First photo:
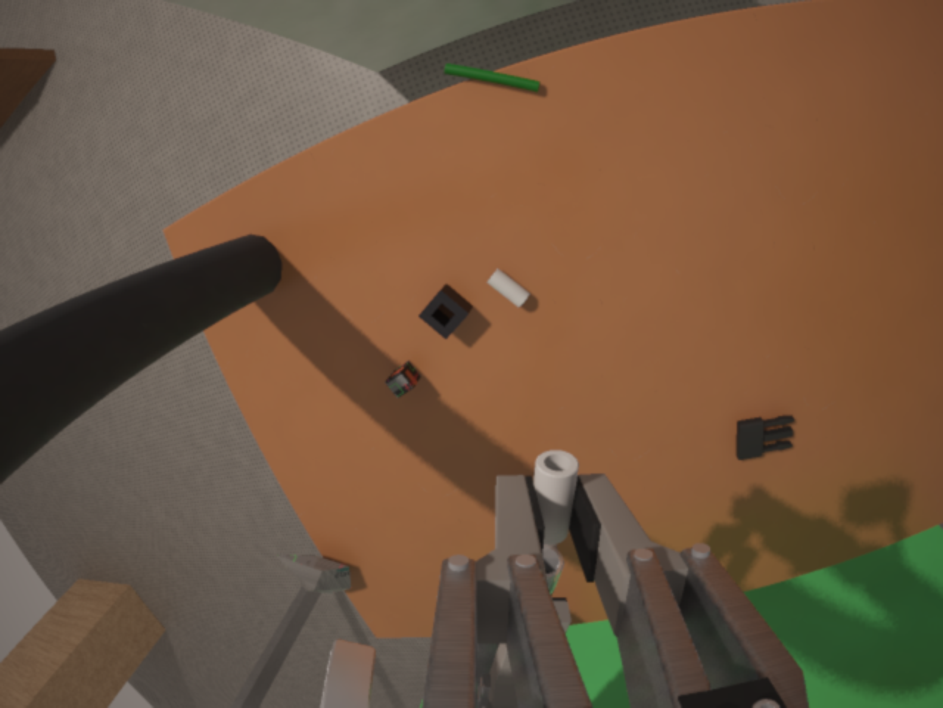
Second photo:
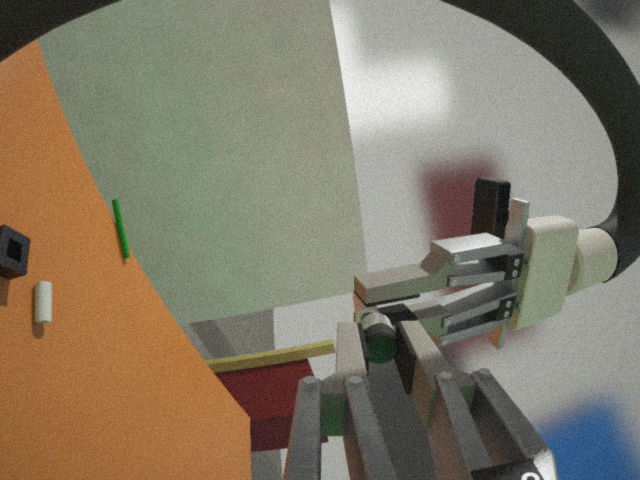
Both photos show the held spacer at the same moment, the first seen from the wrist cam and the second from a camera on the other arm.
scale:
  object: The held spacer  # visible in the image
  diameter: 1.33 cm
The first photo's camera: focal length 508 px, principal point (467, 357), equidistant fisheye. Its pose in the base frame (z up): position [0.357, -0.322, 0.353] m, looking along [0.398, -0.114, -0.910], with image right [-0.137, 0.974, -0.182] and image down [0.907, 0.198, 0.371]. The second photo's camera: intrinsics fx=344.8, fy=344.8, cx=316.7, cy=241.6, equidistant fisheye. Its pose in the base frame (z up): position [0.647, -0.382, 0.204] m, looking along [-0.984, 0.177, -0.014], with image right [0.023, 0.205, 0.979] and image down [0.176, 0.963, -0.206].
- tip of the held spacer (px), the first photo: (548, 530)
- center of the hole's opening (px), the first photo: (540, 559)
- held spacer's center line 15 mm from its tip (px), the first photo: (552, 498)
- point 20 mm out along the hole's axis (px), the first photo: (554, 520)
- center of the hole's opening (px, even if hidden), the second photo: (374, 328)
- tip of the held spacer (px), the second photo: (367, 318)
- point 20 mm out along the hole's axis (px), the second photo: (370, 313)
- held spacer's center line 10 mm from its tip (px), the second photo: (366, 309)
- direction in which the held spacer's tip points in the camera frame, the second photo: [-0.03, 0.31, -0.95]
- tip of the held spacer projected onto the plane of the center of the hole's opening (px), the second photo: (370, 328)
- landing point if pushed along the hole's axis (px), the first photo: (540, 554)
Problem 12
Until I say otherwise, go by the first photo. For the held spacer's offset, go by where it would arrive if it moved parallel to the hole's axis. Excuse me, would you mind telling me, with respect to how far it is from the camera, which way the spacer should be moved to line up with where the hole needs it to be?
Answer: Nearer the camera
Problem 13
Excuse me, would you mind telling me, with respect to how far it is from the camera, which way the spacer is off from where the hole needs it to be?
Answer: Too far from the camera
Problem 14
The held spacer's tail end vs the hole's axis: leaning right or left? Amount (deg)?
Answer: left, 7°
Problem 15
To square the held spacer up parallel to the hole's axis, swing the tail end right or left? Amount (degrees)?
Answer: right, 7°
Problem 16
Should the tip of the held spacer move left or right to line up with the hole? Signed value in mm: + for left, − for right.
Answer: -0.7
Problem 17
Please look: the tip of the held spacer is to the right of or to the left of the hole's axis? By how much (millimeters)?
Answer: left, 0.7 mm
